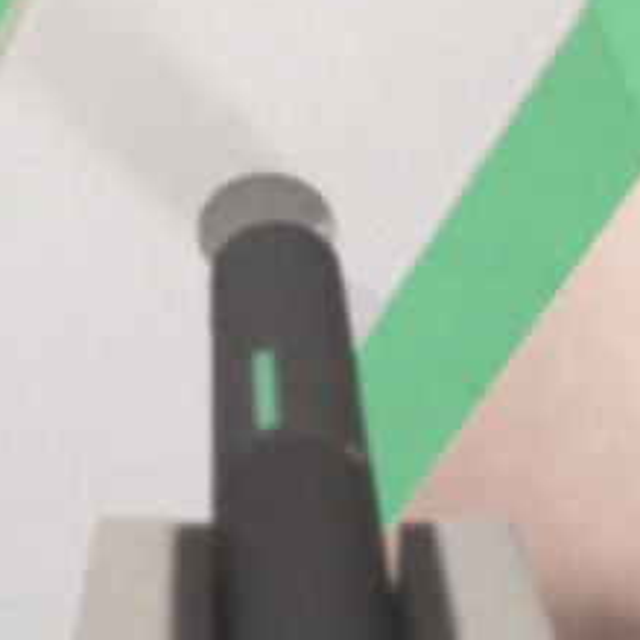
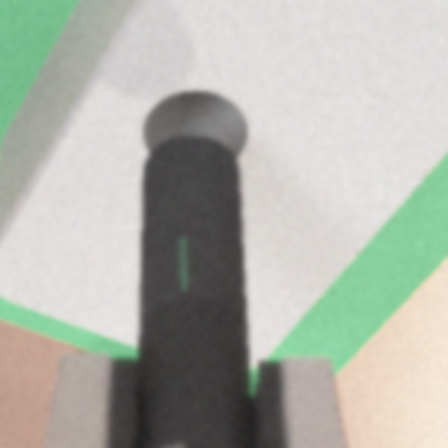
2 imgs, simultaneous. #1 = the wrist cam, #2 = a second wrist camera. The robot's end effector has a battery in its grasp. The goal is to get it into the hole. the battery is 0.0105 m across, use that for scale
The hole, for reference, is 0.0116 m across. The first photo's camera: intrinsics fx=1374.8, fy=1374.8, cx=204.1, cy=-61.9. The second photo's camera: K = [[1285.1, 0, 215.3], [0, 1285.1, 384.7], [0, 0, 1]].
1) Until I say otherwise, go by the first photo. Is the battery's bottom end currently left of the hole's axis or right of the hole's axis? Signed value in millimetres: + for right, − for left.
0.5
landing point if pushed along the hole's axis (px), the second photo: (190, 135)

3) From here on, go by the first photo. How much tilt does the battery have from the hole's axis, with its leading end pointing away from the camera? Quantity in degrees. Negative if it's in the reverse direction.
0
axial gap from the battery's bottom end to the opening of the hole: 6.2 mm
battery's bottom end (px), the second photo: (191, 172)
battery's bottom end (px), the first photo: (276, 274)
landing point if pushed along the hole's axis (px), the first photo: (272, 230)
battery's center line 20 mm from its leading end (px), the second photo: (193, 308)
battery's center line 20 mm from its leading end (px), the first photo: (290, 457)
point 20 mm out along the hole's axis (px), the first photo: (278, 395)
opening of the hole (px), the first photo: (266, 232)
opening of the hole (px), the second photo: (195, 133)
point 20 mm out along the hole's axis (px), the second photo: (197, 261)
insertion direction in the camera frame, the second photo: [-0.02, -0.75, 0.66]

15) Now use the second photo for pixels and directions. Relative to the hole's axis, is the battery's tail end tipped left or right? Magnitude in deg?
0 deg
